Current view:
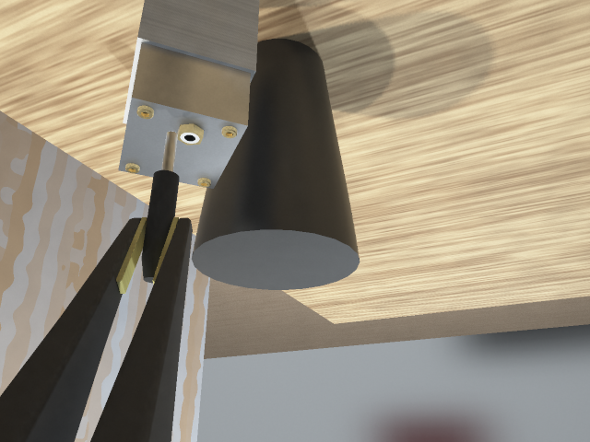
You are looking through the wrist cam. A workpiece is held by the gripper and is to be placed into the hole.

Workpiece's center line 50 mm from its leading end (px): [154, 264]
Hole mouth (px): [189, 138]

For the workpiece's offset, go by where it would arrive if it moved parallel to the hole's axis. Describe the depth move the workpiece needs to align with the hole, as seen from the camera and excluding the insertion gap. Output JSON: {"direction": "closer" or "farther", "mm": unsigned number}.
{"direction": "farther", "mm": 7.7}

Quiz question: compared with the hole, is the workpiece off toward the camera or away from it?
Toward it
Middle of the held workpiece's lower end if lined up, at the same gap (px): [188, 147]
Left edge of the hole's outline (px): [184, 137]
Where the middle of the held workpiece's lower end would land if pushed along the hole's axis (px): [173, 123]
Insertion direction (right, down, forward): [0.00, -0.90, 0.43]
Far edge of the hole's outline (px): [189, 141]
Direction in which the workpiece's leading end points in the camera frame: [0.00, -0.90, 0.43]
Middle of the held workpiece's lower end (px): [172, 133]
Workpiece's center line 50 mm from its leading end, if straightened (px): [154, 264]
